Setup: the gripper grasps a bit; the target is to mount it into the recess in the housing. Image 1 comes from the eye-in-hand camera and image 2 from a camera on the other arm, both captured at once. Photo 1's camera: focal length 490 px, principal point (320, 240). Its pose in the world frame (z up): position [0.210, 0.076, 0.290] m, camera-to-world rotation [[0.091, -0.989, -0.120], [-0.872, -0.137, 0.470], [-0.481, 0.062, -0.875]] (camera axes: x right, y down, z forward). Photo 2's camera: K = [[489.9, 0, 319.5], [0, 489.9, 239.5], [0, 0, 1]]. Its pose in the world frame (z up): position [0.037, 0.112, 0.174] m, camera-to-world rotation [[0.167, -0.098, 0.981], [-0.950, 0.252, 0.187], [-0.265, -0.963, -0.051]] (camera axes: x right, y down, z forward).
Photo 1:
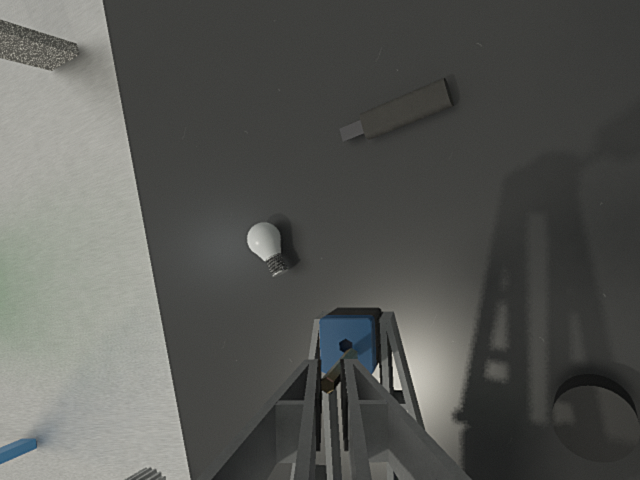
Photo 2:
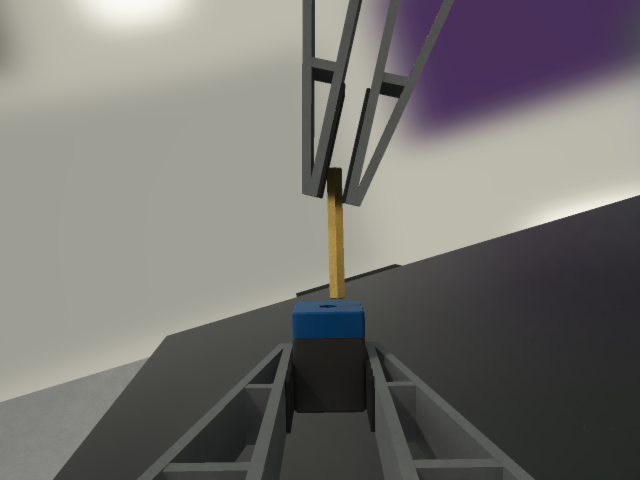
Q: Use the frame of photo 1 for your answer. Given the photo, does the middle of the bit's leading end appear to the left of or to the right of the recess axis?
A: Right
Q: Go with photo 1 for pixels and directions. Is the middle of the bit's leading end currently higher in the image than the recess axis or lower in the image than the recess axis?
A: Lower
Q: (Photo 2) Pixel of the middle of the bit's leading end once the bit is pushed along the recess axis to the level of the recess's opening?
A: (337, 307)
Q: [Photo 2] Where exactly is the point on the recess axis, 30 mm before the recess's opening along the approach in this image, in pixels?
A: (325, 187)
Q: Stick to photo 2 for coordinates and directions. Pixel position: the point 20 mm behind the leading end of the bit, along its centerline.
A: (335, 217)
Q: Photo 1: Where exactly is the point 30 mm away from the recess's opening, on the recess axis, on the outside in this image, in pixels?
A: (322, 372)
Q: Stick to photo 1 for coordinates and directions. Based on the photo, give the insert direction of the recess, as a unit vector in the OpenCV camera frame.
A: [0.25, -0.01, 0.97]
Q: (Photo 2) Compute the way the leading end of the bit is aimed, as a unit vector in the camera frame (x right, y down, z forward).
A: [0.03, 1.00, 0.02]
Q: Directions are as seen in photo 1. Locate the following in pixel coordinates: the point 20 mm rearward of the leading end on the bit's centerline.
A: (337, 372)
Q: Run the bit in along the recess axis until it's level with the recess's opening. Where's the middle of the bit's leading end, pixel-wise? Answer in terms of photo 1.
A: (353, 352)
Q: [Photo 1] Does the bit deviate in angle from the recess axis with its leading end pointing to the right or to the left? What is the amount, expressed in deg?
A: 0°
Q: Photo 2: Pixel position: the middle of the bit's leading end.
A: (337, 298)
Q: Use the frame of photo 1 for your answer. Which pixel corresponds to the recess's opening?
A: (345, 346)
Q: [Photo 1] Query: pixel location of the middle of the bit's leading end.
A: (351, 354)
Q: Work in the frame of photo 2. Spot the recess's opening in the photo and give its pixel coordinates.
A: (328, 306)
